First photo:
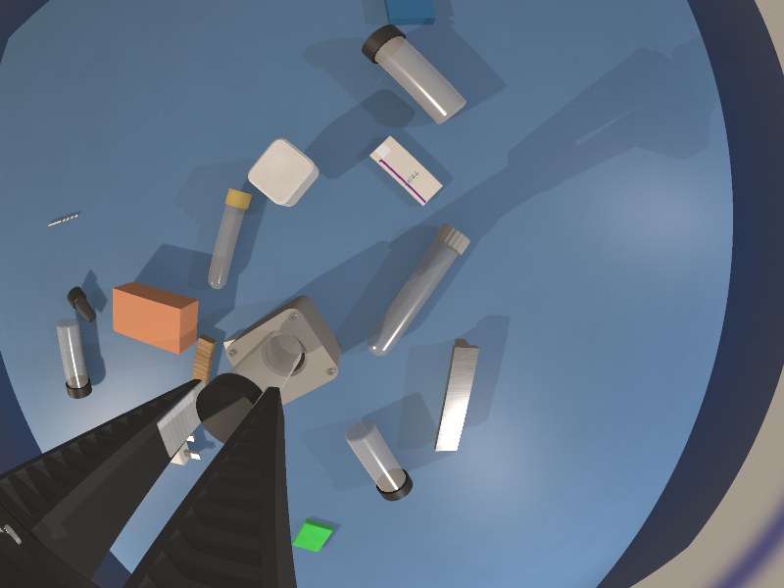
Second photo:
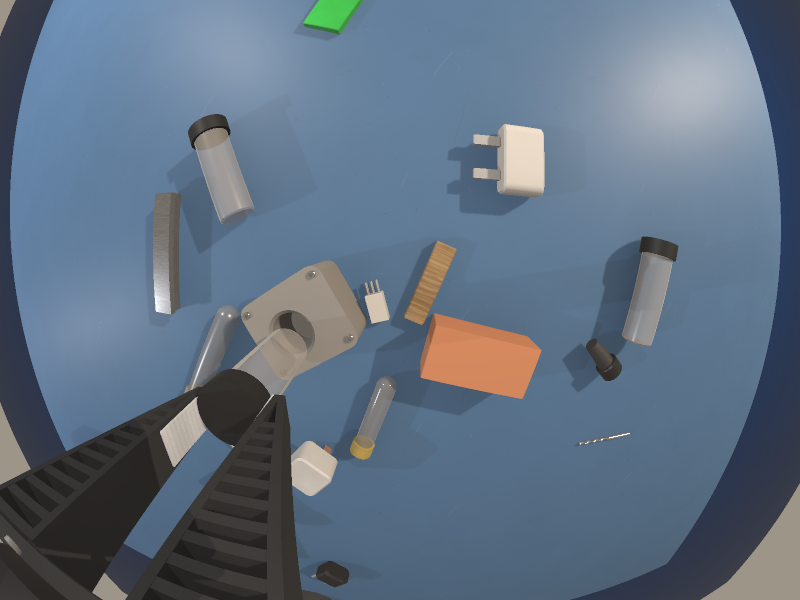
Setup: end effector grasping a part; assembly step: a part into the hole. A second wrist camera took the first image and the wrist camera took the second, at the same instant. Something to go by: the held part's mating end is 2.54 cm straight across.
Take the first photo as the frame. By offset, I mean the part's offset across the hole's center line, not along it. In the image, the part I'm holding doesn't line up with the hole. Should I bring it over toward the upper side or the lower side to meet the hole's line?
lower

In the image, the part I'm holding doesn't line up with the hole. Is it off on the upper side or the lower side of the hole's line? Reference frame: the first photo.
upper

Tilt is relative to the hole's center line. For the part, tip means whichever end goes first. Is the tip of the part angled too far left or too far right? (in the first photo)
Too far right

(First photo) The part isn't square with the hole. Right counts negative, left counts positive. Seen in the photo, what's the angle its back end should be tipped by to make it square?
-4.0°

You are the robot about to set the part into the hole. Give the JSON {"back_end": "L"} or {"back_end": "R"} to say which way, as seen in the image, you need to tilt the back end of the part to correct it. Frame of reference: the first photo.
{"back_end": "R"}
